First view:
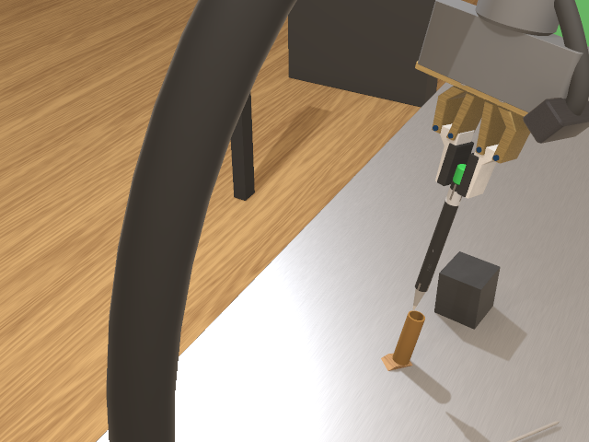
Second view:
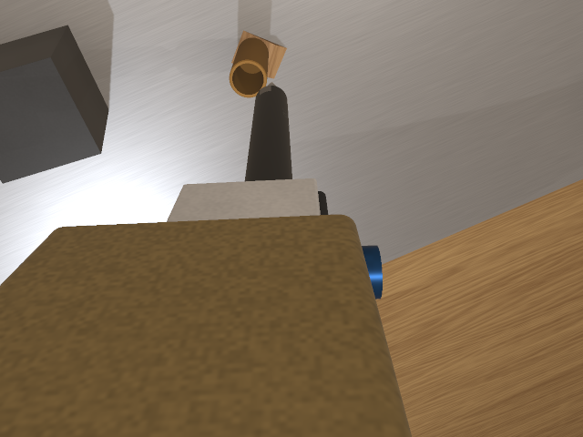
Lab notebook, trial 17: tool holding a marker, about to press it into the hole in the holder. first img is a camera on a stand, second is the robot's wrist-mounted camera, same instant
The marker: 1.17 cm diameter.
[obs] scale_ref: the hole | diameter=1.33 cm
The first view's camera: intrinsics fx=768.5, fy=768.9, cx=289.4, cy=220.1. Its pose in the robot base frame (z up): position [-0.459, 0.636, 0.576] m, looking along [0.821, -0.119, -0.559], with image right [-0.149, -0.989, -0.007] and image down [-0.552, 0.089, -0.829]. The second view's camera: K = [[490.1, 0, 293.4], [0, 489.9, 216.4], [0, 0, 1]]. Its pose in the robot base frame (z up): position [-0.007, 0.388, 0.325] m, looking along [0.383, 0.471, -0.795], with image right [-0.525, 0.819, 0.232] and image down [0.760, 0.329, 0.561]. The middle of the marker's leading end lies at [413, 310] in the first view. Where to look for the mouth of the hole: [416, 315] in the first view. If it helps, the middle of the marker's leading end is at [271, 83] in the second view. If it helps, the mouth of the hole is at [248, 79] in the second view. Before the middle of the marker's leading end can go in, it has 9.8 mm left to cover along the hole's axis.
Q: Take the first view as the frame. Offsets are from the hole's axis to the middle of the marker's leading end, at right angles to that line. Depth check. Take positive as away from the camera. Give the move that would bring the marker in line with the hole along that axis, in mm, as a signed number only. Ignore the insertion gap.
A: +9.2
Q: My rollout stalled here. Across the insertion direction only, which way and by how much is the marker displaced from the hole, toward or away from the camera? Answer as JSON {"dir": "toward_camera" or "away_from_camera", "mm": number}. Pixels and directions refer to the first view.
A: {"dir": "toward_camera", "mm": 9.2}
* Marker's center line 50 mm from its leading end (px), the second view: [270, 124]
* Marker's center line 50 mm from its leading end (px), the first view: [430, 263]
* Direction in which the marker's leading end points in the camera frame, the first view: [-0.20, 0.85, 0.49]
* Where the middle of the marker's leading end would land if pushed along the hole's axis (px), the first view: [410, 319]
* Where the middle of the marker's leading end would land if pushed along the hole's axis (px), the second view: [272, 77]
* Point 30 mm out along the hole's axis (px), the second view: [243, 99]
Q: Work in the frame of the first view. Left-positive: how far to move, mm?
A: -4.4 mm
